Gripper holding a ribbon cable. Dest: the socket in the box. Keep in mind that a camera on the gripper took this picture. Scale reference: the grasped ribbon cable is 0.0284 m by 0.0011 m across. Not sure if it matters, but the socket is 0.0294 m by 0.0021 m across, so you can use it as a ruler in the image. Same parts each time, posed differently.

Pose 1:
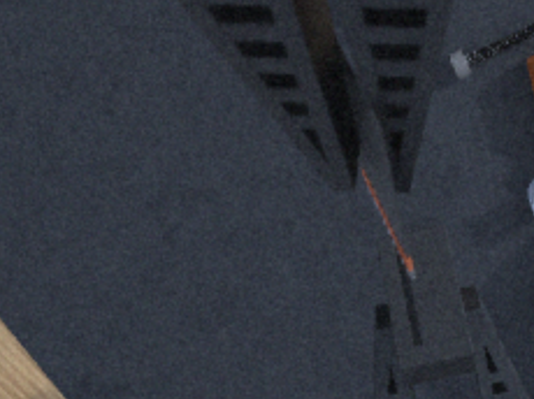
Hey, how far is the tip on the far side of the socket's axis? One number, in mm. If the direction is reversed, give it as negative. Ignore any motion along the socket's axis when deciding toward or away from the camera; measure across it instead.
7.3

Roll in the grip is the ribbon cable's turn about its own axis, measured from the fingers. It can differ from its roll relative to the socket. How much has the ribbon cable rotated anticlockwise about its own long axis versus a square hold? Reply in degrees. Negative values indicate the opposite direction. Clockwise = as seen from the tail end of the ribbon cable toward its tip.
27.0

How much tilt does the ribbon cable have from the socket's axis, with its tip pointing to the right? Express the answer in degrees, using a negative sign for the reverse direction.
-1.7

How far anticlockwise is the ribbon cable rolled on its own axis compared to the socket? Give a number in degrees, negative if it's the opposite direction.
12.8

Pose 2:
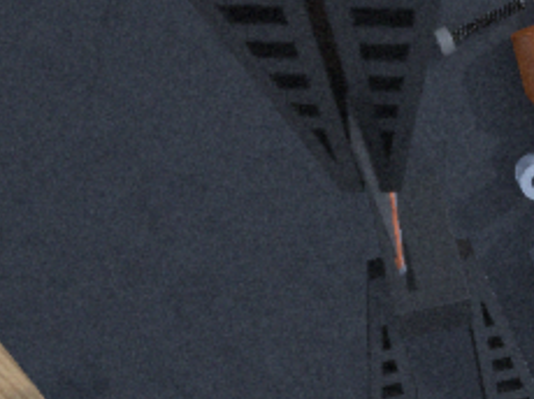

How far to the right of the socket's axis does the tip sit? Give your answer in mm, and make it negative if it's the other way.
0.1

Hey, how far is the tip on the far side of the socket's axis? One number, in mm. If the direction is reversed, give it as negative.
-2.3

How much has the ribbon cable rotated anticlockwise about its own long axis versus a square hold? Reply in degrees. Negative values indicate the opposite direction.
10.5

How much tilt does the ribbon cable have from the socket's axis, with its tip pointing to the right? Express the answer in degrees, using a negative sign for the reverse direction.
3.0

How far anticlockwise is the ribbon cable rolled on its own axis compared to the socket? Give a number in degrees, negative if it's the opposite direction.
-5.7

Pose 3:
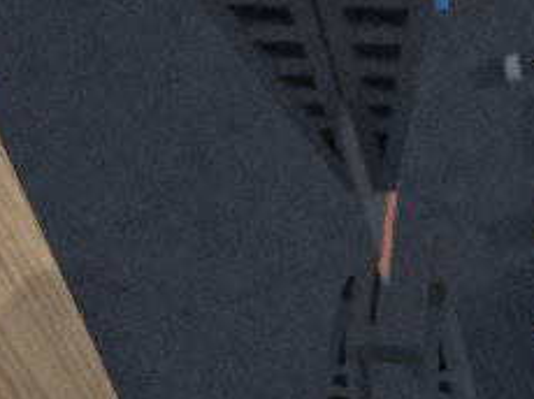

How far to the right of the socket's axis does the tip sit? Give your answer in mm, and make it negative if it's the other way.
6.1

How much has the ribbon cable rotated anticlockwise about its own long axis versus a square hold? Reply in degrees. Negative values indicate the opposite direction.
-0.5

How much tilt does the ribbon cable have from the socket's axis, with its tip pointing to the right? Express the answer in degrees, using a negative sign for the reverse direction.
0.7

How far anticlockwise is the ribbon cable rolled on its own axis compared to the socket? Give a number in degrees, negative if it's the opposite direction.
1.2

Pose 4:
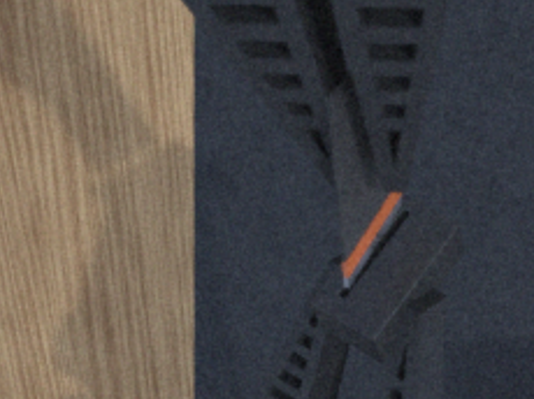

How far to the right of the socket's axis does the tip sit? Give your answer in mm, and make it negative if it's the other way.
0.4

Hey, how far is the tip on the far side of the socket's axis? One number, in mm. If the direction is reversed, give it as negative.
-3.5

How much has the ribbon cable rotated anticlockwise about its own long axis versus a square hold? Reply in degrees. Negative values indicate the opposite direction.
-20.2

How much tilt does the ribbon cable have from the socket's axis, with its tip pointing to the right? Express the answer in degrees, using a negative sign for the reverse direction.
-8.8

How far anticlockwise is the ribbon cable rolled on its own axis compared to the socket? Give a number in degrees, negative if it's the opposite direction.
9.5

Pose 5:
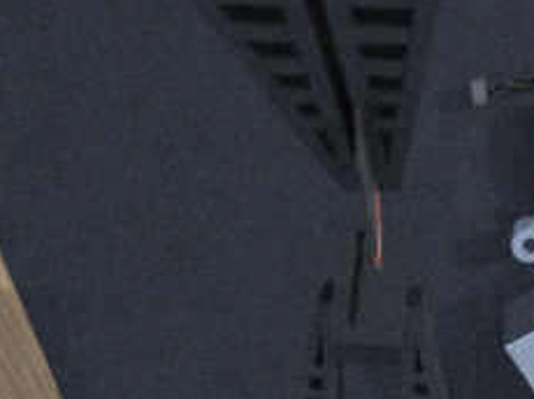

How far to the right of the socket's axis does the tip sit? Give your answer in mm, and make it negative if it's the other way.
7.6

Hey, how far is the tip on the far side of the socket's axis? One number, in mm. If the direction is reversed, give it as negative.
0.9

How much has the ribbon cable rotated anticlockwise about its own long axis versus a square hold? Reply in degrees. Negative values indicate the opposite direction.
4.9

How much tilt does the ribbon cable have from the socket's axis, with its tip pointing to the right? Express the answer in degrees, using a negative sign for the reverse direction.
1.9

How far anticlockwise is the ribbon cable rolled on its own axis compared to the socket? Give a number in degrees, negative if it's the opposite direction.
5.8

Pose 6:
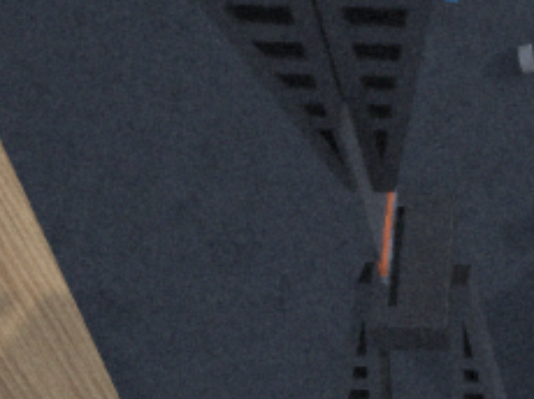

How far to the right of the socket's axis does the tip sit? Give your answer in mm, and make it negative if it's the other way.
0.0

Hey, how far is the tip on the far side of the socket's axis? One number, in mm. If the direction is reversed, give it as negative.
0.0

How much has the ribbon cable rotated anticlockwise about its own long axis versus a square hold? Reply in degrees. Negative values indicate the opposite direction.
0.0

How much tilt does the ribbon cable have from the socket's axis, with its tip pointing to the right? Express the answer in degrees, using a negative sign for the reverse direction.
0.0

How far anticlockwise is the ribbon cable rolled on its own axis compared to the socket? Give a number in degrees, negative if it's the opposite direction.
0.0

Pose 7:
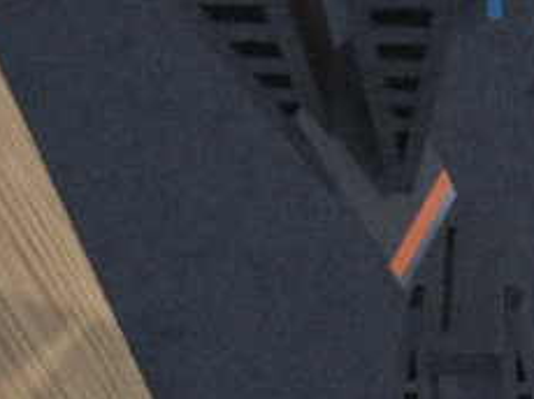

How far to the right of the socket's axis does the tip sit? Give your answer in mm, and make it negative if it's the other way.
-2.3

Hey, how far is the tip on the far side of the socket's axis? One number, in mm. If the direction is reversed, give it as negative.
5.8

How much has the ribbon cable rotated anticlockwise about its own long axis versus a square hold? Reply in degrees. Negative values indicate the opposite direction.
-22.7

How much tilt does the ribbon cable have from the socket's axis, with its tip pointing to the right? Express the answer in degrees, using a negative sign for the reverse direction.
9.5

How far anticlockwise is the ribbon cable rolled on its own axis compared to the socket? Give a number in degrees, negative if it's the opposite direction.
-22.1
